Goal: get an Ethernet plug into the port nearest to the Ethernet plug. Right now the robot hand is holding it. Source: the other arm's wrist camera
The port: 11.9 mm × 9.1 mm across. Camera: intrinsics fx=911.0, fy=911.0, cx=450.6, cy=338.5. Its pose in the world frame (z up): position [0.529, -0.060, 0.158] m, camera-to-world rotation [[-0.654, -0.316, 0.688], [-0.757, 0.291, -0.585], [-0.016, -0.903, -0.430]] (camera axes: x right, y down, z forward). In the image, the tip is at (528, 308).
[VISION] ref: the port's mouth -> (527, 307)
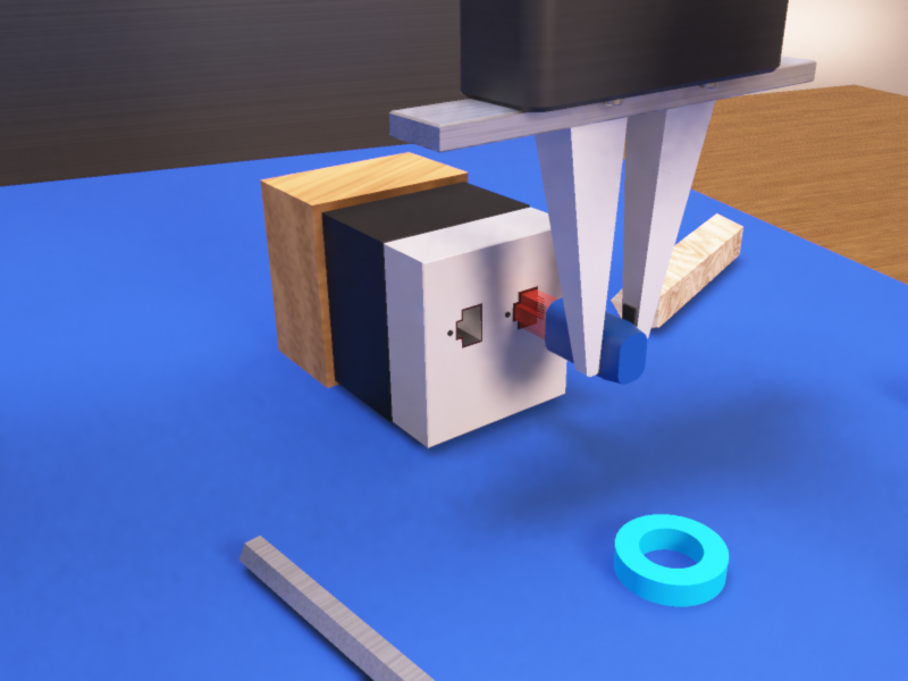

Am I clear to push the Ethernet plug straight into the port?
Yes. It's lined up and straight, so guide it straight in.

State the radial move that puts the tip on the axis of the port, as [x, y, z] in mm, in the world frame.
[0.0, 0.0, 0.0]

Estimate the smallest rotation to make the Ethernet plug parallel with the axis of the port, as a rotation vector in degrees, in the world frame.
[0, 0, 0]

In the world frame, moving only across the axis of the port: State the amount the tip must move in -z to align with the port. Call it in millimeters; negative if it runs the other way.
0.0

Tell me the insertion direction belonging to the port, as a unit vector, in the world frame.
[1.00, -0.08, 0.00]
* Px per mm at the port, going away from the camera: 2.2
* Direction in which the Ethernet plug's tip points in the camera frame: [-0.59, -0.34, 0.73]

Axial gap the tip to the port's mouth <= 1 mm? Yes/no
Yes
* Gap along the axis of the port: 0.2 mm
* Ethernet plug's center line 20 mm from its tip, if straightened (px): (570, 328)
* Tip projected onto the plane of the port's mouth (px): (527, 307)
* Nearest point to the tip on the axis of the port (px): (528, 308)
